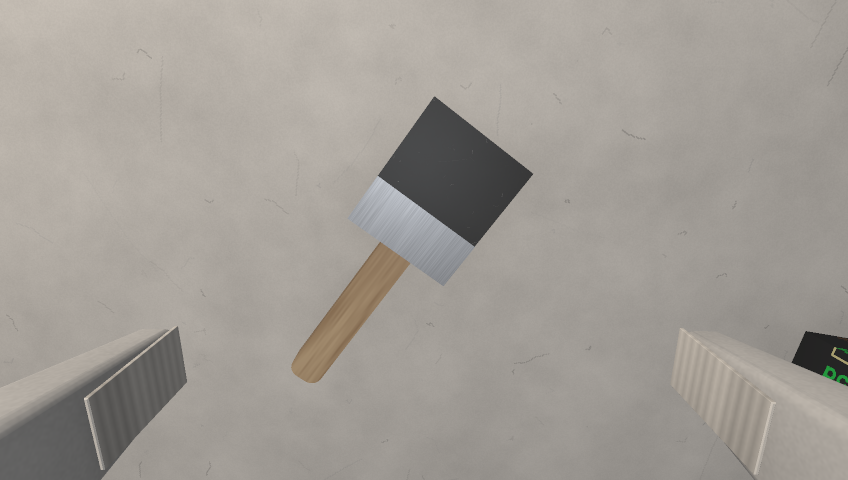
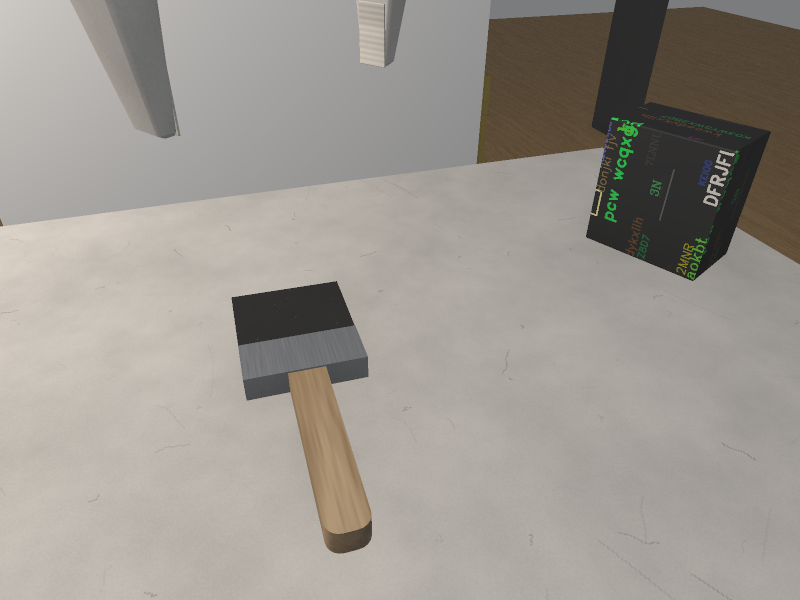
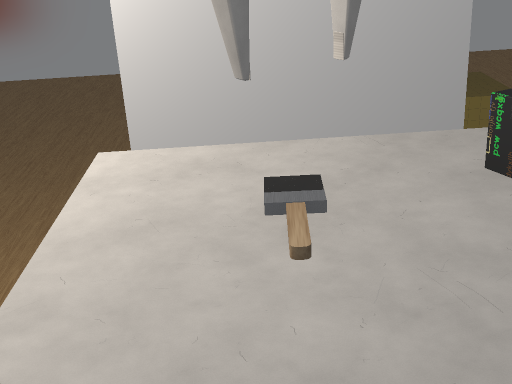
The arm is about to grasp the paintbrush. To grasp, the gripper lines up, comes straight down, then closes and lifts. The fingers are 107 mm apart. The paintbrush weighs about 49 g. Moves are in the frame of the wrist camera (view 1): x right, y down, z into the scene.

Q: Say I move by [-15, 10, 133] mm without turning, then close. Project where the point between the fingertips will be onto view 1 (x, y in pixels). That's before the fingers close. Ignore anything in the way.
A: [397, 306]

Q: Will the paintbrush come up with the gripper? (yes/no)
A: yes
